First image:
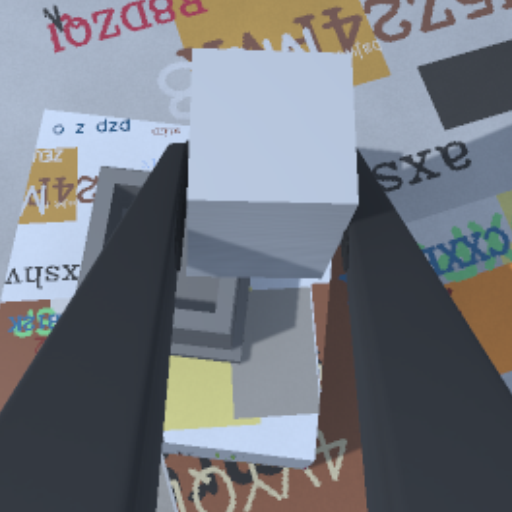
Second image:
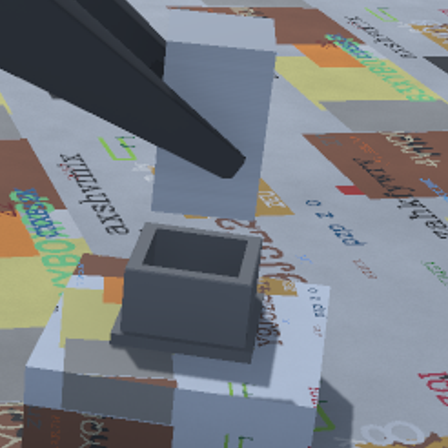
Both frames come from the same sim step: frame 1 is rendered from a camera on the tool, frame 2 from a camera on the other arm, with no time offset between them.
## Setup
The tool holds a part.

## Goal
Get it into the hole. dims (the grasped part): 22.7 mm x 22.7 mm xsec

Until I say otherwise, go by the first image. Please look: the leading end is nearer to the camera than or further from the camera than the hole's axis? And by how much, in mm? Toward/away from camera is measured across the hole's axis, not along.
1.9 mm nearer
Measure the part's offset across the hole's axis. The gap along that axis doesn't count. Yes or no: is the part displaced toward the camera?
Yes
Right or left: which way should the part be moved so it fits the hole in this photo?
left
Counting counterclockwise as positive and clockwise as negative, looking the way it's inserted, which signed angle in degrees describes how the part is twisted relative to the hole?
7°
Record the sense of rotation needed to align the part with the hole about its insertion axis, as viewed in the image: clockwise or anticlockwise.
clockwise
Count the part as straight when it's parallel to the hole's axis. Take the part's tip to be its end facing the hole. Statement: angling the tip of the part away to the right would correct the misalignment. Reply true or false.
true
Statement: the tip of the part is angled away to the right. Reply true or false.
false
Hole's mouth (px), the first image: (163, 246)
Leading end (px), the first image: (254, 213)
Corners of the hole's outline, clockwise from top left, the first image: (114, 183), (230, 196), (215, 313), (92, 298)
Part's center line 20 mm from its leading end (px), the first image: (263, 171)
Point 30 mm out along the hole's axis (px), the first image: (151, 195)
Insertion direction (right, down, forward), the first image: [-0.03, 0.42, 0.91]
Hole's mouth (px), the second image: (196, 252)
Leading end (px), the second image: (203, 195)
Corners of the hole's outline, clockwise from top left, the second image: (156, 228), (248, 240), (238, 277), (141, 264)
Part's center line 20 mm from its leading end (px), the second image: (212, 111)
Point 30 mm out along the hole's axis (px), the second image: (208, 134)
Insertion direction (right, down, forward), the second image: [-0.08, 0.89, 0.45]
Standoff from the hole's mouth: 21.5 mm
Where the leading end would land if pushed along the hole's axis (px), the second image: (194, 281)
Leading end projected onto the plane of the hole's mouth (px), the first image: (252, 247)
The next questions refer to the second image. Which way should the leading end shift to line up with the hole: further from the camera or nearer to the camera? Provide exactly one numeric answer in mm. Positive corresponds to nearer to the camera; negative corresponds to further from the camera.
-17.1
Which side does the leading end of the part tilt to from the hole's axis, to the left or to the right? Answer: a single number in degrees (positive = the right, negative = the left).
-1
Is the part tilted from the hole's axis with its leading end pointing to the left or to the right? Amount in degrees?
1 deg left
